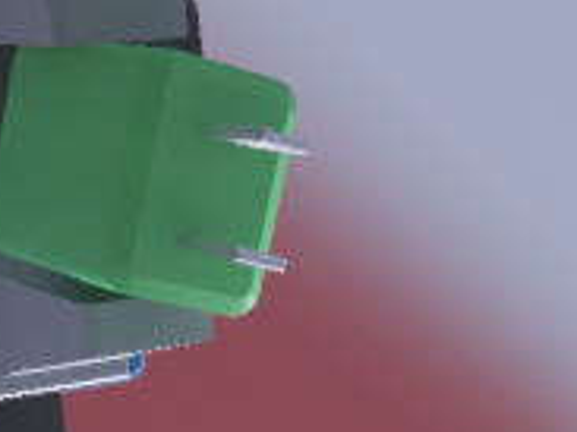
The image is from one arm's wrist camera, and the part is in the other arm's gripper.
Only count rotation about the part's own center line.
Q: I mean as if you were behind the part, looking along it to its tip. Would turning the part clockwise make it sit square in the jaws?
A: yes
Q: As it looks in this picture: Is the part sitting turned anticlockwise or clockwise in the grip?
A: clockwise
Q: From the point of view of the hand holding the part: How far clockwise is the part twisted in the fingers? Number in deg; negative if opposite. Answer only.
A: -19
